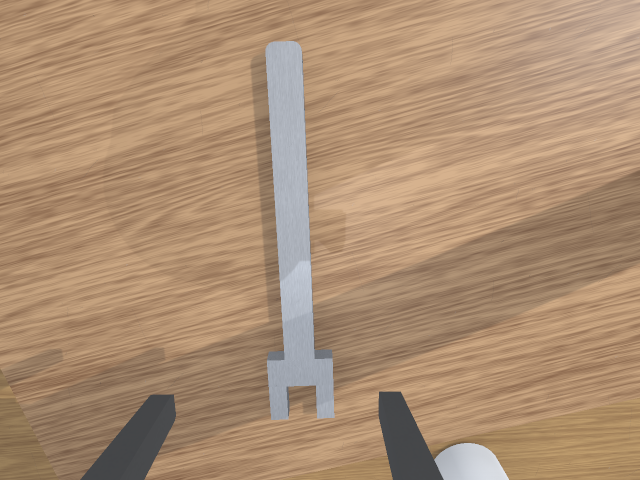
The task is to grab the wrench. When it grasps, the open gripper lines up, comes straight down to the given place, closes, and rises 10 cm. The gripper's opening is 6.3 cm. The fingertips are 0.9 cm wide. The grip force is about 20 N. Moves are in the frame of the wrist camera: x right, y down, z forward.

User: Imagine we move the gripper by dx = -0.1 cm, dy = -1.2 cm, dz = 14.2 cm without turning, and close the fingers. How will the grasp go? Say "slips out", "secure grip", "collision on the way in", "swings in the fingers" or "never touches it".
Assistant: secure grip

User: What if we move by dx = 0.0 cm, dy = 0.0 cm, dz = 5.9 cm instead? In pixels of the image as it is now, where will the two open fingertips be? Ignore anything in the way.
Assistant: [223, 349] and [358, 347]

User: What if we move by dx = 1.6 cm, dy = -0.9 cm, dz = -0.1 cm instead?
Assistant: [227, 376] and [432, 374]

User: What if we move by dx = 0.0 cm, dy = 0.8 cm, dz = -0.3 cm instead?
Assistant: [171, 435] and [380, 433]

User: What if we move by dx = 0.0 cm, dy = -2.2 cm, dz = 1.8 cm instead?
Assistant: [194, 321] and [370, 319]

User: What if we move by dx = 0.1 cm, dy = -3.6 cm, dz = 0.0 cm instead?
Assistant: [177, 287] and [380, 285]

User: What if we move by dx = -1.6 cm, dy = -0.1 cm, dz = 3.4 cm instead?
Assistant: [167, 365] and [325, 363]
